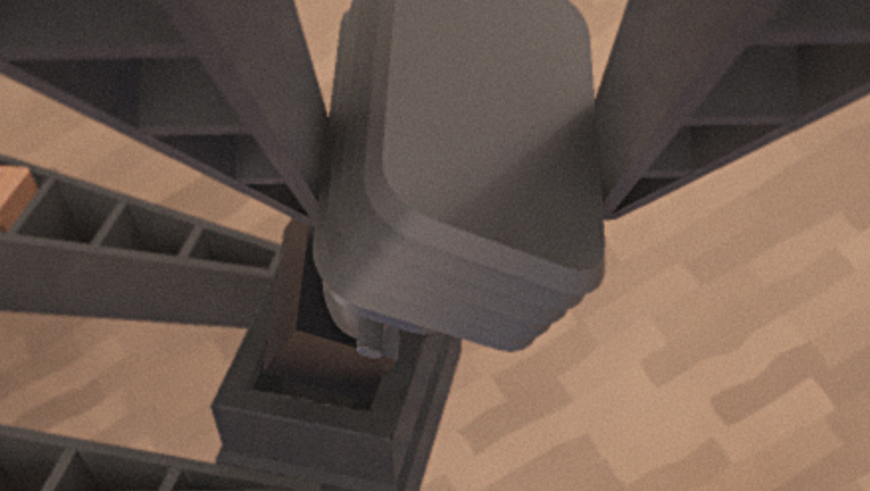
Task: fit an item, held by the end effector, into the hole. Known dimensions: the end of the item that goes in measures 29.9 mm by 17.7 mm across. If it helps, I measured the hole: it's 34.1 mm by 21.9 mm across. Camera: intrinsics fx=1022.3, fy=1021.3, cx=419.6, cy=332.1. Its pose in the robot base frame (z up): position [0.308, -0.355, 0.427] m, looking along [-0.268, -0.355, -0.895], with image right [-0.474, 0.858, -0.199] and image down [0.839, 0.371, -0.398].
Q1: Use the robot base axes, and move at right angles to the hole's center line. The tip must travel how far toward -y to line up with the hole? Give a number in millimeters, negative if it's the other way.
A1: 0
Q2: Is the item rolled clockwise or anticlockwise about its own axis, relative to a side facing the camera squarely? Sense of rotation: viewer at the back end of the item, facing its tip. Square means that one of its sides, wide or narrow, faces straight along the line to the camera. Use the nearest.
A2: anticlockwise
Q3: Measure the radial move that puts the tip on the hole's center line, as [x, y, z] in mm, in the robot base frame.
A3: [-5.0, 0.1, -1.8]
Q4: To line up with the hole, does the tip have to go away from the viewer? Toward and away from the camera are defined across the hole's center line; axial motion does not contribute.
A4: yes
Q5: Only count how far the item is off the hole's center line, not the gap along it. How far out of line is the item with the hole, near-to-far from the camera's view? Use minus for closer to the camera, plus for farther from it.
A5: -4 mm
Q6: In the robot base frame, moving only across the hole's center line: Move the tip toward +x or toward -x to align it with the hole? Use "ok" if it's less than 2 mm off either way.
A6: -x
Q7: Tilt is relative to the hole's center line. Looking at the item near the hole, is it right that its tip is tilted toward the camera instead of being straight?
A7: No
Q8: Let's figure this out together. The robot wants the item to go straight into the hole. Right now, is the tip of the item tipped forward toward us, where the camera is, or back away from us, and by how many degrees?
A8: Back away from us, 14 degrees.
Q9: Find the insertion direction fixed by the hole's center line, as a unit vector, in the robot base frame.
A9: [0.33, 0.00, -0.94]
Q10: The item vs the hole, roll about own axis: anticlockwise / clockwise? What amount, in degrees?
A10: 14° anticlockwise
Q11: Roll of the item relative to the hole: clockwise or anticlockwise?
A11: anticlockwise
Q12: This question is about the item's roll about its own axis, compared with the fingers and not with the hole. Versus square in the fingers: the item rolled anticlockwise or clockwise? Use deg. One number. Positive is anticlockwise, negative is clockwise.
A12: -2
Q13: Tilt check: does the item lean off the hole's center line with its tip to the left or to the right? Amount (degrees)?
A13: 27° left
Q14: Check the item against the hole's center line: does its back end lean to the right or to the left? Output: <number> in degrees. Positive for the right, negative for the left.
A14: +27
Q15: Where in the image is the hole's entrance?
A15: [338, 326]
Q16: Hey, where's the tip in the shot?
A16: [317, 316]
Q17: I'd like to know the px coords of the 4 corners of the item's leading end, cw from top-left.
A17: [282, 238], [365, 266], [354, 397], [263, 372]
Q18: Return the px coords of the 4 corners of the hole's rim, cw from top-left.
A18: [311, 254], [418, 271], [368, 408], [251, 385]
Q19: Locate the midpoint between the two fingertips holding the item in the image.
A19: [459, 174]
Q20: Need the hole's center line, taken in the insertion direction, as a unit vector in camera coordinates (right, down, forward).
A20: [0.03, 0.66, 0.75]
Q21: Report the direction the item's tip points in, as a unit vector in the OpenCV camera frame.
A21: [-0.46, 0.47, 0.76]
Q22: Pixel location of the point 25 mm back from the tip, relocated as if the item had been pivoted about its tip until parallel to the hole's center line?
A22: [301, 211]
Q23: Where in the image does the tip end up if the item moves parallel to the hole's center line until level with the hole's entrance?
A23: [322, 344]
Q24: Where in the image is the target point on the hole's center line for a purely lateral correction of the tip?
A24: [334, 297]
